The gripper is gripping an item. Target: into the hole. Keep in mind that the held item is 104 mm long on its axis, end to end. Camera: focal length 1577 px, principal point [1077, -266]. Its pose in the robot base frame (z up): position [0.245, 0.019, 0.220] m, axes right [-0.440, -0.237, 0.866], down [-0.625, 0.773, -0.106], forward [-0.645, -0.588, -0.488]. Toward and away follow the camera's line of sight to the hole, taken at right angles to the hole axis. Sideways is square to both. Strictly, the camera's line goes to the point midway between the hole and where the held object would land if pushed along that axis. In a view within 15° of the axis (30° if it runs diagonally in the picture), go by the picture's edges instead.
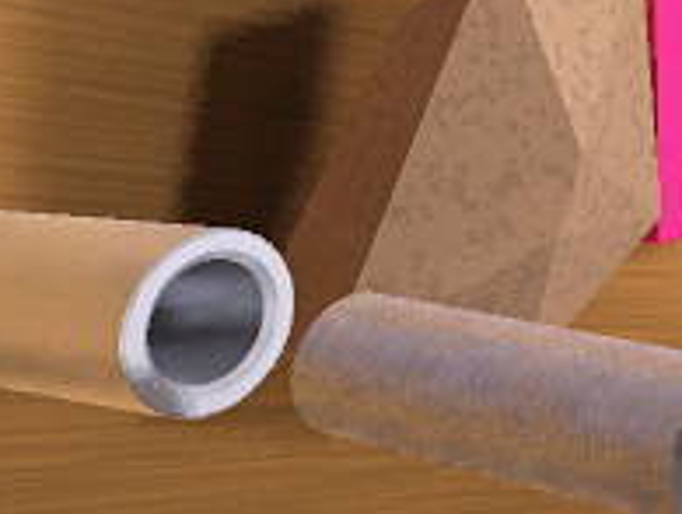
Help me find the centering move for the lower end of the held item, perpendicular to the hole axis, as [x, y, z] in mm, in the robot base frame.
[-3.3, -2.6, 0.0]

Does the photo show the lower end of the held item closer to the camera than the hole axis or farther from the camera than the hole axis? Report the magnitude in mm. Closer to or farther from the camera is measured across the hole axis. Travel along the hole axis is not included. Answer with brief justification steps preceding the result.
Leading end at [344, 360], hole at [213, 322]
Gap along the axis ≈ 26.2 mm
Pushed straight in, it lands at [171, 336]
Its miss has a component of 36.5 px closer to the camera
Scale that way ≈ 9.49 px/mm
Offset = 36.5 / 9.49 = 3.8 mm
So: 3.8 mm closer

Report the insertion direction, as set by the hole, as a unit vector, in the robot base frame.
[0.00, 0.00, -1.00]

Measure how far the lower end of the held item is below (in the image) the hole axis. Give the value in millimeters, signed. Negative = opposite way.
1.7

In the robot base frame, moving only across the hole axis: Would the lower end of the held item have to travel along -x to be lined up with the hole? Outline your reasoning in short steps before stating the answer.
Move down in the image ≈ -1.7 mm, along [-0.25, 0.97, 0.00]
Move farther from the camera ≈ 3.9 mm, along [-0.97, -0.25, 0.00]
x: -1.7 × -0.25 + 3.9 × -0.97 = -3.4 mm
So: Yes

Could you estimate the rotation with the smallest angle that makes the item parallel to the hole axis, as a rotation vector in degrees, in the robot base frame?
[3, 0, 0]

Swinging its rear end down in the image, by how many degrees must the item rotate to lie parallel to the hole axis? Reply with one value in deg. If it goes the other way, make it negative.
-3

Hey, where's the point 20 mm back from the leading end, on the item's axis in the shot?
[495, 394]

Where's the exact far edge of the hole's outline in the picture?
[266, 329]

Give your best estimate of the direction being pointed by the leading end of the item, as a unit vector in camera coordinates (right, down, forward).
[-0.86, 0.06, 0.51]

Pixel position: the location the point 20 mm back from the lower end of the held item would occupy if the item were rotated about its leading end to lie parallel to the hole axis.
[500, 381]

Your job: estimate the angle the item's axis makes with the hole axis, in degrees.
3
